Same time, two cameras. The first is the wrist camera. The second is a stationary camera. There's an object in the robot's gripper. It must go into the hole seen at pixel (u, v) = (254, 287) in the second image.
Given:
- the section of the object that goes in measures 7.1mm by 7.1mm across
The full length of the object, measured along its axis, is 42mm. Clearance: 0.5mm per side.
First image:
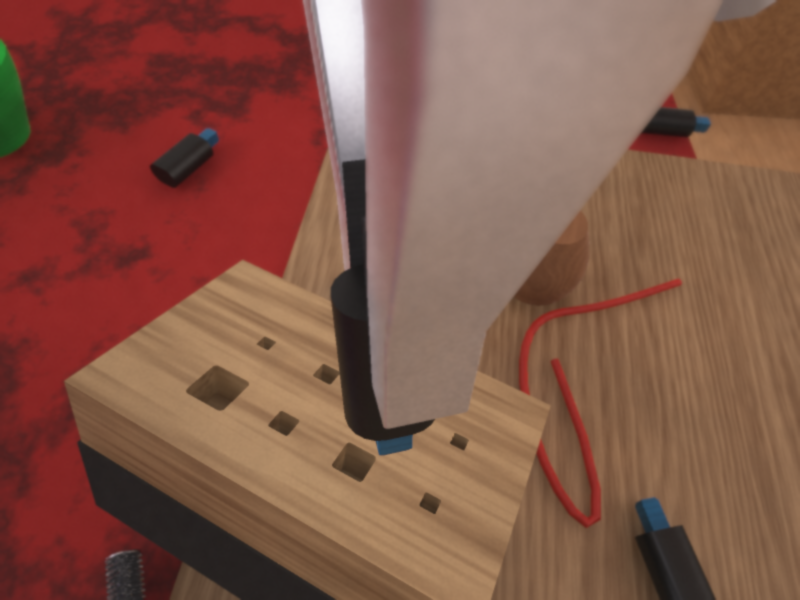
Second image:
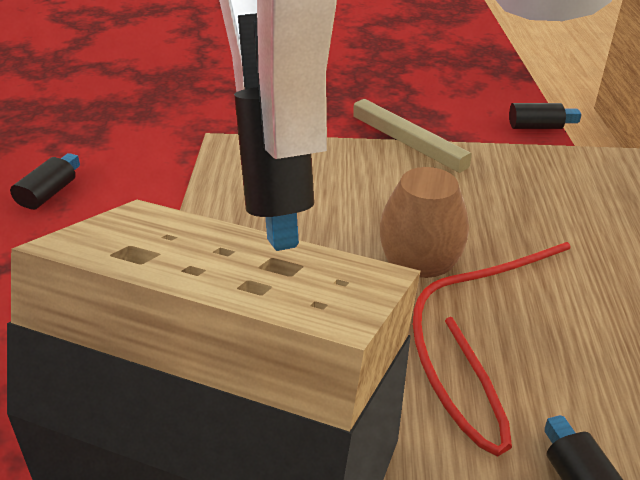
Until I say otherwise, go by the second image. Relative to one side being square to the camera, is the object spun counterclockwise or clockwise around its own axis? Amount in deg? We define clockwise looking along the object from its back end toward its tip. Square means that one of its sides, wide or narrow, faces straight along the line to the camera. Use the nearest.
counterclockwise, 15 degrees
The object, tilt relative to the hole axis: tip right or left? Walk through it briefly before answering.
Tip at (283, 245)
20 mm back along its center line: (277, 175)
If it were straight, that would be at (292, 174)
The difference has a component of 14.5 px left
At about 3.81 px/mm, that's 14.5 / 3.81 = 3.8 mm
Its back end leans asin(3.8 / 20) = 11° that way, so its tip points right
=> right
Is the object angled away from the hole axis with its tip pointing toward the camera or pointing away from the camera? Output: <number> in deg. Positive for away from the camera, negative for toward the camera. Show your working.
Tip at (283, 245)
20 mm back along its center line: (277, 175)
If it were straight, that would be at (292, 174)
The difference has a component of 1.3 px toward the camera
At about 0.96 px/mm, that's 1.3 / 0.96 = 1.4 mm
Its back end leans asin(1.4 / 20) = 4° that way, so its tip points away from the camera
=> 4
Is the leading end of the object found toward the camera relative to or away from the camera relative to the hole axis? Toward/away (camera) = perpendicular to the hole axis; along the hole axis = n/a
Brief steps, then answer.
The second image: tip at (283, 245), hole at (254, 287)
The first image: tip at (392, 441), hole at (354, 461)
Let g be the gap along the axis, d the offset away from the second image's camera, and s the offset to the right in the second image
s ≈ 6.4 mm
In the second image it looks 12.3 mm out along the axis: 0.92 g + 0.39 d - 0.01 s = 12.3
In the first image it looks 5.7 mm out along the axis: 0.57 g + 0.82 d + 0.05 s = 5.7
Solving: g = 15.1 mm, d = -3.9 mm
=> toward
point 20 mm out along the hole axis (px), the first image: (368, 406)
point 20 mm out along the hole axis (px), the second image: (262, 221)
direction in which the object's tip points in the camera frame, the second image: [0.05, 0.92, 0.40]
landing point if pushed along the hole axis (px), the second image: (276, 295)
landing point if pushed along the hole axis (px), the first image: (379, 481)
